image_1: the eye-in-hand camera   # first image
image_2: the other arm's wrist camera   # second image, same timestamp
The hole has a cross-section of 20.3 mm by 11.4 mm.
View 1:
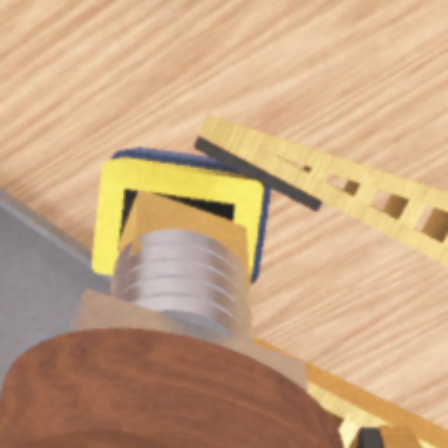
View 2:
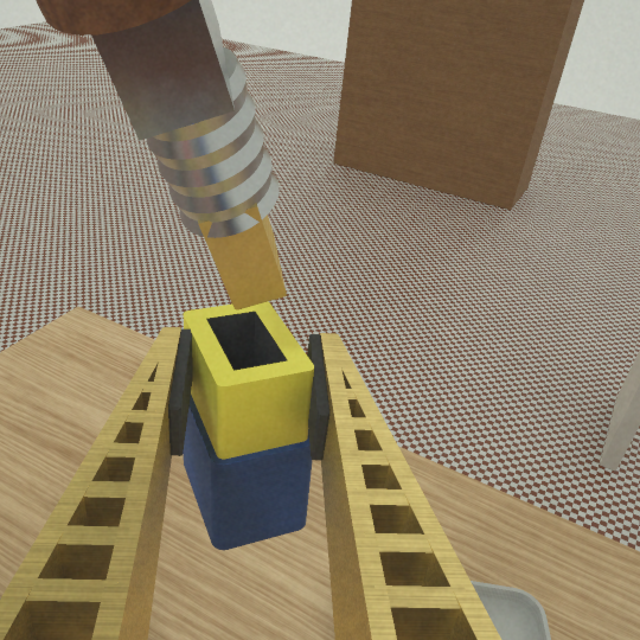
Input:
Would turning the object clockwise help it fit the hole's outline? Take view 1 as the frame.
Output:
No.
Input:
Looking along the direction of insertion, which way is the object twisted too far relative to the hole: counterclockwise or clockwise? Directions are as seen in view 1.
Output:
clockwise
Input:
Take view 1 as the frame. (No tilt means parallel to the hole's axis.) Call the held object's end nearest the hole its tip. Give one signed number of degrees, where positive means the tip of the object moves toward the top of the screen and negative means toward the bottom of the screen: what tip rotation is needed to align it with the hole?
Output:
-21
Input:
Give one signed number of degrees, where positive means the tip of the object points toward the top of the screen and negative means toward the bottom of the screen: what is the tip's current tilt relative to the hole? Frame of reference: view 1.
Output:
21
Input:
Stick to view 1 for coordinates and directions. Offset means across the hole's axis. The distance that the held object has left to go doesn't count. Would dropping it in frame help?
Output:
Yes
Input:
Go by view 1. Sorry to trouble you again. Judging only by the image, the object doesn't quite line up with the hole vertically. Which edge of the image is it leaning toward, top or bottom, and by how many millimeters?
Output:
Top, 0.8 mm
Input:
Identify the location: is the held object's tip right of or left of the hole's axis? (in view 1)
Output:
Right
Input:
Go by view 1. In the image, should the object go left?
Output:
Yes
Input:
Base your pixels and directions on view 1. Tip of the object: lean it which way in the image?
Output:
Right
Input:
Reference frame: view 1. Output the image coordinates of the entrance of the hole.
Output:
(176, 227)
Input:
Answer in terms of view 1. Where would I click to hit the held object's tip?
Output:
(182, 232)
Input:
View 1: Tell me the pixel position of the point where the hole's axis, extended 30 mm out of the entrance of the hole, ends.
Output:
(158, 244)
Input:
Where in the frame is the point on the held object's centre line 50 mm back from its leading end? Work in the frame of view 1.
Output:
(178, 405)
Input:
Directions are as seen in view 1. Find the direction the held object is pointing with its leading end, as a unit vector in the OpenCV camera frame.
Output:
[-0.01, -0.61, 0.79]
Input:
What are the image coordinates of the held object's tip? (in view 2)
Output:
(256, 272)
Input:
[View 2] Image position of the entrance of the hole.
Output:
(245, 338)
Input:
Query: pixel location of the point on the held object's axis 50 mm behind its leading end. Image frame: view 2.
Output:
(158, 7)
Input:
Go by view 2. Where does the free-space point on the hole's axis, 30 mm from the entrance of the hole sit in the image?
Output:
(248, 202)
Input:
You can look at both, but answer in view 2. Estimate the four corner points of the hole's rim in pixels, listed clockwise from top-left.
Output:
(206, 318), (255, 310), (288, 360), (233, 370)
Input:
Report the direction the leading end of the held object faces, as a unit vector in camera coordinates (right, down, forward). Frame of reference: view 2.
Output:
[0.25, 0.66, 0.71]
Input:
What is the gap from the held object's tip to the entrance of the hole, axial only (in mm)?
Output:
16.6 mm
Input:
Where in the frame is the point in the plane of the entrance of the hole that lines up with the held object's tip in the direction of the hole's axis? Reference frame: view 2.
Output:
(254, 344)
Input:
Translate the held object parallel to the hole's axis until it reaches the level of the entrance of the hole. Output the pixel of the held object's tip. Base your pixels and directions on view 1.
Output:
(190, 223)
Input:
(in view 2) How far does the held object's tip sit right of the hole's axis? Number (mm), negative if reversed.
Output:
1.9
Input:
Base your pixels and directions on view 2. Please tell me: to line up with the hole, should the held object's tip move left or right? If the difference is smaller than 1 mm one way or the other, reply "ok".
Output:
Left
